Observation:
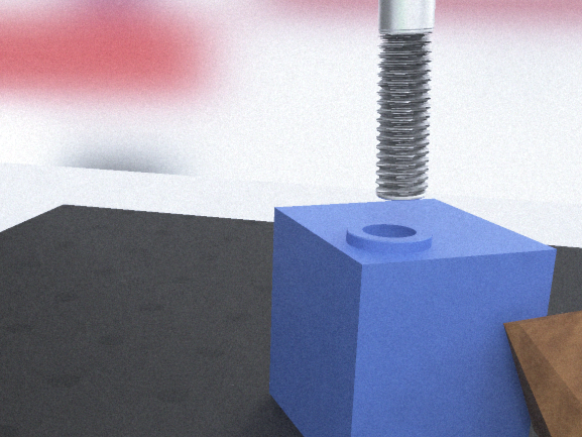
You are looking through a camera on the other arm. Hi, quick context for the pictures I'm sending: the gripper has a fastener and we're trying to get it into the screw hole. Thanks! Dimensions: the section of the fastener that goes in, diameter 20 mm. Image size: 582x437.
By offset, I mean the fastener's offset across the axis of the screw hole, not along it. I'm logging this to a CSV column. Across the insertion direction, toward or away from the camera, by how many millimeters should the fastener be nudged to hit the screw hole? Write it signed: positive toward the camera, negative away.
-9.7

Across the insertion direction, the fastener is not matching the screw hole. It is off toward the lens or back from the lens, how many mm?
Toward the lens, 9.7 mm.

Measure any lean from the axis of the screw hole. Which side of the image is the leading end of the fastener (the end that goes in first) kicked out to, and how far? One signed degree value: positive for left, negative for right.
-3°

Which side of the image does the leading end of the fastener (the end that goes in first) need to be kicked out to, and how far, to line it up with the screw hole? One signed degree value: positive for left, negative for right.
3°

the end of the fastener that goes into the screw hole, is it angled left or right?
right

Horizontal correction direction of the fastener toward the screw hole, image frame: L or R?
L

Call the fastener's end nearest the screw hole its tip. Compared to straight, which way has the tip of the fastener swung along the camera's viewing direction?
Away from the camera

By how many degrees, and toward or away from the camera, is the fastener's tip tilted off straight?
2 degrees, away from the camera.
